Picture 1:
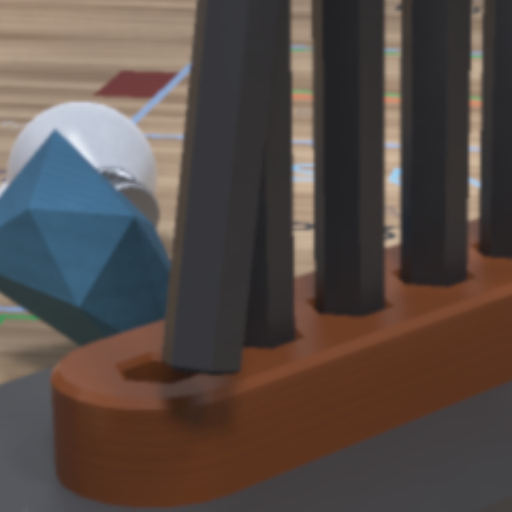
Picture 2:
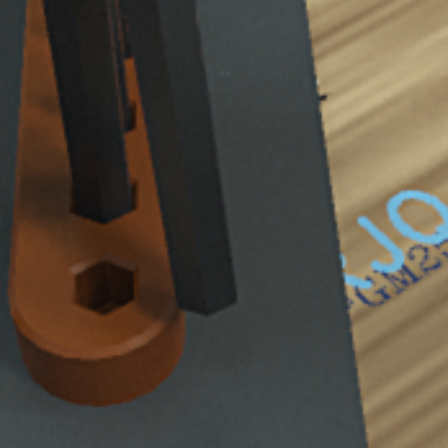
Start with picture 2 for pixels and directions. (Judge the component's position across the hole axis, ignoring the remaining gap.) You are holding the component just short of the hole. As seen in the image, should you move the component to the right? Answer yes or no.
No
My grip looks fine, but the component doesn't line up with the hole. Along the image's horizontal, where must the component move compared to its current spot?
To the left of it.
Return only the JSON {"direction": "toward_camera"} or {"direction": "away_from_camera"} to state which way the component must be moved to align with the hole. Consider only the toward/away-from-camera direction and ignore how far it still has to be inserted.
{"direction": "away_from_camera"}
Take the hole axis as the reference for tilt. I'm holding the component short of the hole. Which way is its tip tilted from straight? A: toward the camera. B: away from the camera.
A
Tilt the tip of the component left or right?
Left
